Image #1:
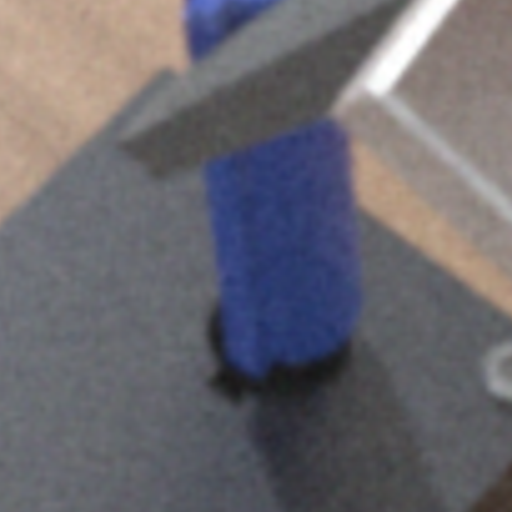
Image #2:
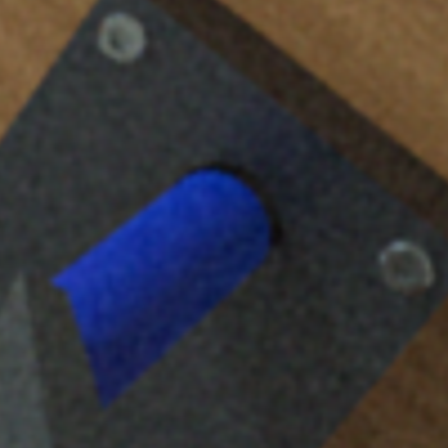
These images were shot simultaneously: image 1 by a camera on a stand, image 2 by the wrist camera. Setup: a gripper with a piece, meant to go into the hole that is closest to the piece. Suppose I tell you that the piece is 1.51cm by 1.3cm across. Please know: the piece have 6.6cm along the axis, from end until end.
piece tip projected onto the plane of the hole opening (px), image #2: [230, 213]
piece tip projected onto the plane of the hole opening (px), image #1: [291, 323]
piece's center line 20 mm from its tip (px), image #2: [144, 287]
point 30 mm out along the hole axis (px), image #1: [305, 162]
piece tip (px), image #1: [294, 302]
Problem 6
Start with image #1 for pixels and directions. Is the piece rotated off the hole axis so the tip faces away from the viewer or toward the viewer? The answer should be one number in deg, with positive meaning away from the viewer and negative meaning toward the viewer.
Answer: 5
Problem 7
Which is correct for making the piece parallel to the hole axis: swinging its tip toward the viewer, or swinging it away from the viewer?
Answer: toward
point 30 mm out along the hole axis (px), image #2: [136, 303]
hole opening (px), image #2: [223, 221]
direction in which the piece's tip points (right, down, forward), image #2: [0.53, -0.18, 0.83]
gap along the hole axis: 3.9 mm
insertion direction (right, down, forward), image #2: [0.43, -0.11, 0.90]
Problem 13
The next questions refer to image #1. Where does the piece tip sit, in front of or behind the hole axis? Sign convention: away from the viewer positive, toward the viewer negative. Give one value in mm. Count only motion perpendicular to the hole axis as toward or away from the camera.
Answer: 1.1
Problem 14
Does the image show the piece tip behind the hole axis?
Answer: yes
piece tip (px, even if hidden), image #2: [220, 222]
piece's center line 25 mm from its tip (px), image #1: [280, 177]
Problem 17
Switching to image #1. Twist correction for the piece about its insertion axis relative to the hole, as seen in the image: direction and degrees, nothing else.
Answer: clockwise 7°
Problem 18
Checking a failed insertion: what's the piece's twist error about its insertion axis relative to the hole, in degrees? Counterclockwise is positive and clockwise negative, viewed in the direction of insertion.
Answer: 7°
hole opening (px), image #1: [281, 332]
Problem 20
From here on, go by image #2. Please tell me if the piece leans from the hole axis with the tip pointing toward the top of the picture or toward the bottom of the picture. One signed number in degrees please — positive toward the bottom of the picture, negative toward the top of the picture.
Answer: -5
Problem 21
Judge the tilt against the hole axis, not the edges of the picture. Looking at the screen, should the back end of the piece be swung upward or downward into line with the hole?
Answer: upward
